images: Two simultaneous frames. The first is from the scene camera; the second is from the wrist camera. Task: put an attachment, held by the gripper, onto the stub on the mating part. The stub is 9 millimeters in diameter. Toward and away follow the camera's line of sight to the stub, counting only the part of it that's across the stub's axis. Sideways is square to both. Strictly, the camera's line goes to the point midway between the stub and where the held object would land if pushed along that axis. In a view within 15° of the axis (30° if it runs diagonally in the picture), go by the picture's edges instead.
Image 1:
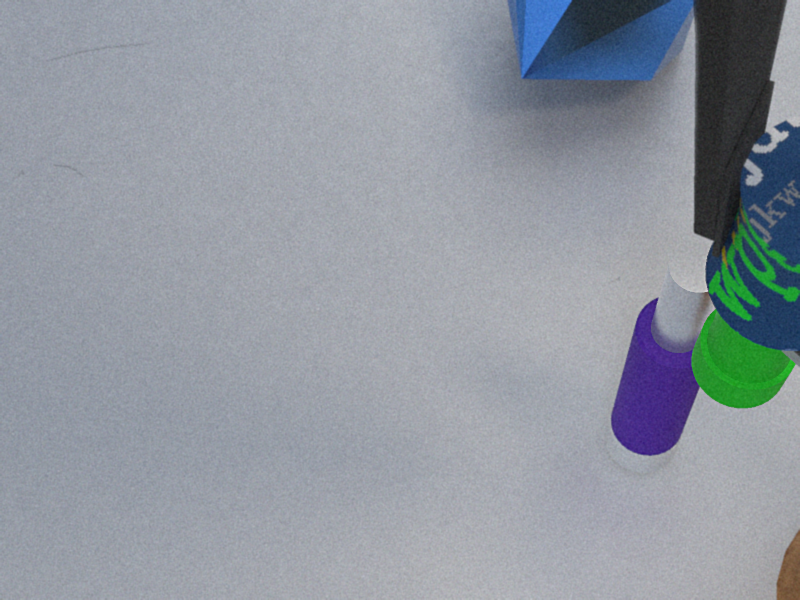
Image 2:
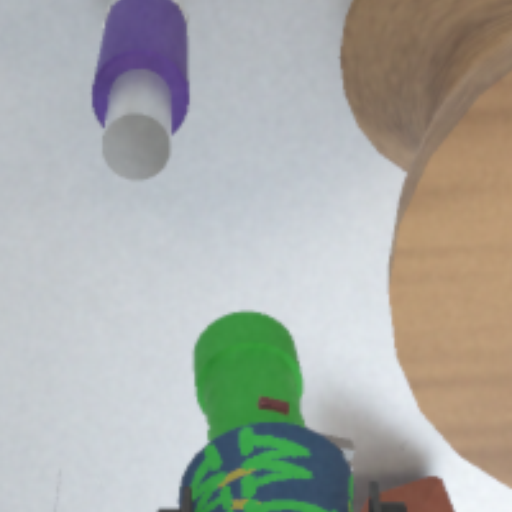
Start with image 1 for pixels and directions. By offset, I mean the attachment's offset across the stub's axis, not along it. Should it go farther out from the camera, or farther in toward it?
Farther out from the camera, 23.2 mm.

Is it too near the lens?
Yes

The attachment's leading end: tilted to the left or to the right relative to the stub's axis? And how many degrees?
Left, 1.6°

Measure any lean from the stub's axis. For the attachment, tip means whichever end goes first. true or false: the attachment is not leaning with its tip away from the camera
false

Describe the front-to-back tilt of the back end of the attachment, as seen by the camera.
Leaning toward the camera
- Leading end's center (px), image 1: (738, 364)
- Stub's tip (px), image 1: (697, 267)
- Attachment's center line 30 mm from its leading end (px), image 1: (784, 278)
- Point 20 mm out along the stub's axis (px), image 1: (718, 202)
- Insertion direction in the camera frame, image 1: [0.02, 0.46, 0.89]
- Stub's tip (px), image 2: (136, 147)
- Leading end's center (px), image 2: (244, 355)
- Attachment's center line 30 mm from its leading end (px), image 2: (266, 494)
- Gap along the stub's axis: 18.2 mm
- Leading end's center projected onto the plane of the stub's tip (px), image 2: (238, 297)
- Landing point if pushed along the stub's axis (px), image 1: (716, 415)

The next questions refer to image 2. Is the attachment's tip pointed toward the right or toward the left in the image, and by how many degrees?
Toward the left, 2.1°

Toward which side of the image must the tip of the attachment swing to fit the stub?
Right
